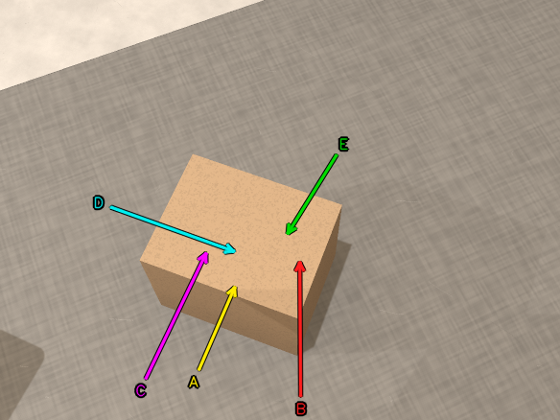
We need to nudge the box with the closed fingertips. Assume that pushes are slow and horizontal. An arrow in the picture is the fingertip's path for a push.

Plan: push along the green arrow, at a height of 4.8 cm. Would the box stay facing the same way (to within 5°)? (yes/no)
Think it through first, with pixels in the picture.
The push goes from (336, 155) to (288, 233).
In the picture, it goes mostly down.
The center of mass is at (246, 257). Projected to the push's height, it's at (244, 244).
The push's line passes right of the center of mass.
Pushing down, right of the center of mass, turns it clockwise.
Answer: no
